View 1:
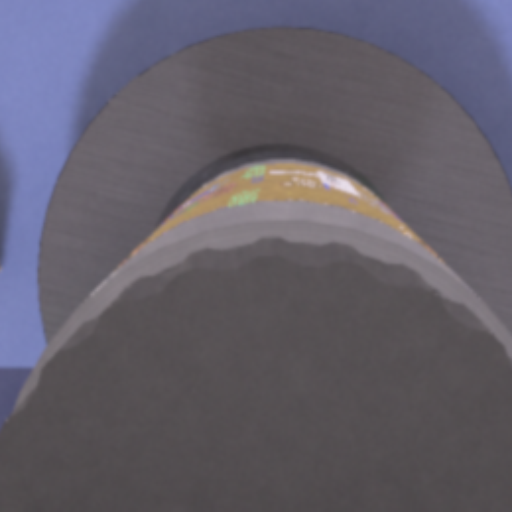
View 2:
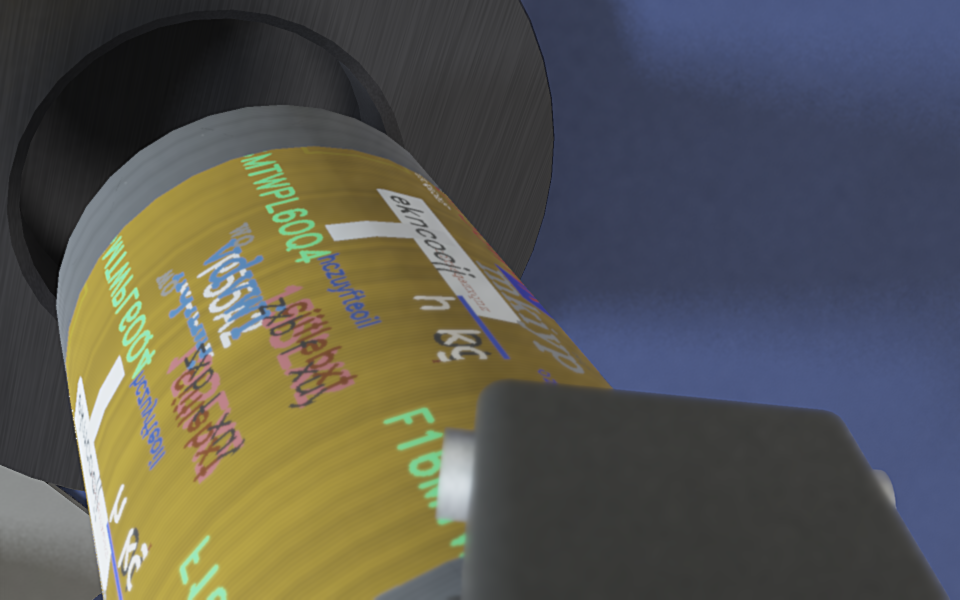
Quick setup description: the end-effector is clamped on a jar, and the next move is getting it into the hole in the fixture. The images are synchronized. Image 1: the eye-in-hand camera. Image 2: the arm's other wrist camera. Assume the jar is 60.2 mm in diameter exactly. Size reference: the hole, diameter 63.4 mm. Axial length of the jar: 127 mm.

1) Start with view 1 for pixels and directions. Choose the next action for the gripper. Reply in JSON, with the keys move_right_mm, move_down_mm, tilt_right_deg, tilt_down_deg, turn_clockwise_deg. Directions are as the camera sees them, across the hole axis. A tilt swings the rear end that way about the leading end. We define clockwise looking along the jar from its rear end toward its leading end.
{"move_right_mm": -1.1, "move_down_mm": 0.6, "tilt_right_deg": 1, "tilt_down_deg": -1, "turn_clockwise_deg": 0}
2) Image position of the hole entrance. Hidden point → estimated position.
(278, 278)
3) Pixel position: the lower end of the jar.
(283, 294)
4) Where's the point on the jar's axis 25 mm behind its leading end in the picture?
(283, 320)
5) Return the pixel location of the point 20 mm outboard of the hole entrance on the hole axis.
(278, 291)
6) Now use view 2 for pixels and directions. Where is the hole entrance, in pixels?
(221, 205)
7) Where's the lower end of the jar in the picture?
(266, 288)
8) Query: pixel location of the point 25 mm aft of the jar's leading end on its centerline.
(308, 377)
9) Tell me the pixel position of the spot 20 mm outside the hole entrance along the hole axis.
(249, 260)
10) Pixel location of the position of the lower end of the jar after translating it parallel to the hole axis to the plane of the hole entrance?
(225, 211)
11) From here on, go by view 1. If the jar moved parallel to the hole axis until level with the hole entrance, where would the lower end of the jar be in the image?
(282, 275)
